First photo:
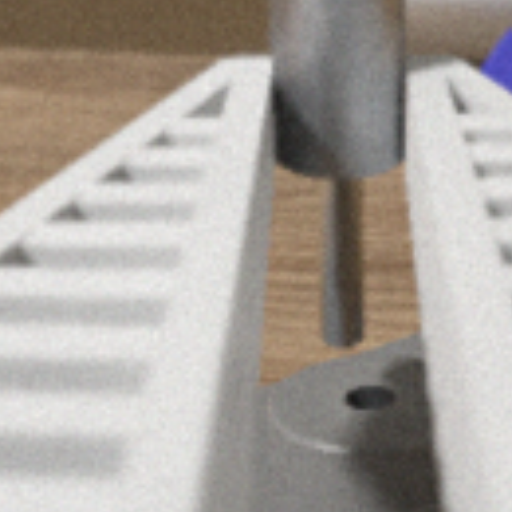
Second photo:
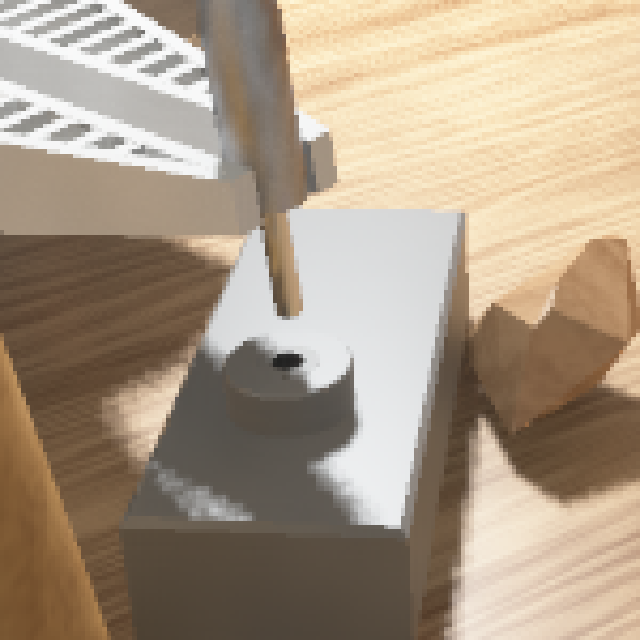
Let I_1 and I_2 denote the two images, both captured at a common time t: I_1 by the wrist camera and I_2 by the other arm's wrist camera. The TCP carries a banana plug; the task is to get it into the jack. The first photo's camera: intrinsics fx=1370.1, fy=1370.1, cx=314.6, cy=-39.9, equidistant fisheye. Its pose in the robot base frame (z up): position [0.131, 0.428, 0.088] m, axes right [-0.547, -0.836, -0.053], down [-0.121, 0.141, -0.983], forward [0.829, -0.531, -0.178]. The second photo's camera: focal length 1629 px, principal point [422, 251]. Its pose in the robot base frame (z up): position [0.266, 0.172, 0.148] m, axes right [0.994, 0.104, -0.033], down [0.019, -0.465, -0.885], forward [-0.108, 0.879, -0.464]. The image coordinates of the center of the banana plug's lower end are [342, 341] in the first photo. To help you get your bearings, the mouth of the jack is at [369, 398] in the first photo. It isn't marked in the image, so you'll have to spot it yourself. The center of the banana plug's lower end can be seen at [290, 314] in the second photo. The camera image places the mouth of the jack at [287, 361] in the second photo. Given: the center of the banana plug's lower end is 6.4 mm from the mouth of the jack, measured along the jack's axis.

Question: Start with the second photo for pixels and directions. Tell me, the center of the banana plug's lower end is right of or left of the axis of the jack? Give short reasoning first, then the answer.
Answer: Tip at [290, 314], jack at [287, 361]
Gap along the axis ≈ 6.4 mm
Pushed straight in, it lands at [293, 353]
Its miss has a component of 6.4 px right
Scale that way ≈ 7.06 px/mm
Offset = 6.4 / 7.06 = 0.9 mm
Final answer: Right
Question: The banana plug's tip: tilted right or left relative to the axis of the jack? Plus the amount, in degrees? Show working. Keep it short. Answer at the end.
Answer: Tip at [290, 314]
30 mm back along its center line: [256, 117]
If it were straight, that would be at [274, 117]
The difference has a component of 17.9 px left
At about 7.57 px/mm, that's 17.9 / 7.57 = 2.4 mm
Its rear end leans asin(2.4 / 30) = 5° that way, so its tip points right
Final answer: 5 degrees right
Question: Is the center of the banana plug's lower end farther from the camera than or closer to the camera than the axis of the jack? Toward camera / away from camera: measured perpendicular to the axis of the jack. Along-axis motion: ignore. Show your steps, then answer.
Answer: The second photo: tip at [290, 314], jack at [287, 361]
The first photo: tip at [342, 341], jack at [369, 398]
Let g be the gap along the axis, d the offset away from the second photo's camera, and s the offset to the right in the second photo
s ≈ 0.9 mm
In the second photo it looks 6.6 mm out along the axis: 0.86 g + 0.52 d = 6.6
In the first photo it looks 5.1 mm out along the axis: 0.88 g - 0.35 d + 0.33 s = 5.1
Solving: g = 6.3 mm, d = 2.2 mm
Final answer: Farther
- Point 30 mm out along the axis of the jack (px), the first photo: [354, 78]
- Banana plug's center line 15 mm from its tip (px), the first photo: [340, 186]
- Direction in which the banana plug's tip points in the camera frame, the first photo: [0.02, 0.97, 0.25]
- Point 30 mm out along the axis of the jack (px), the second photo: [271, 169]
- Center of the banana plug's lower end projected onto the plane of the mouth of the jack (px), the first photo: [345, 404]
